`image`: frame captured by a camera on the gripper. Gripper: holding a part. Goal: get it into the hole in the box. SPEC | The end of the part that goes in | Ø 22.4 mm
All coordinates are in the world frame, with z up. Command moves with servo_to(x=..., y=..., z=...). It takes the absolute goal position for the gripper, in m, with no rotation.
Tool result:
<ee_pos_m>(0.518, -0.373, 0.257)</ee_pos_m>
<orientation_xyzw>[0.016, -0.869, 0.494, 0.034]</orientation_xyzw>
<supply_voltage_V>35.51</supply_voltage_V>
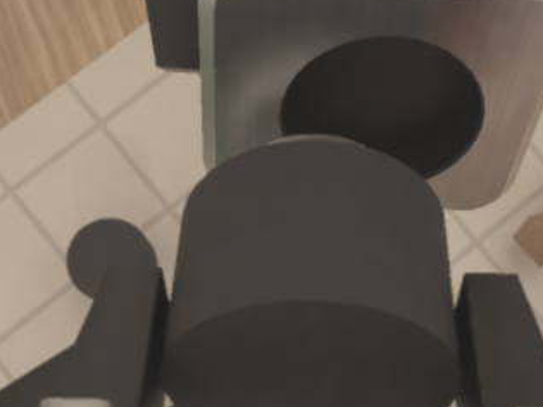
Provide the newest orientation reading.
[0.016, -0.869, 0.494, 0.034]
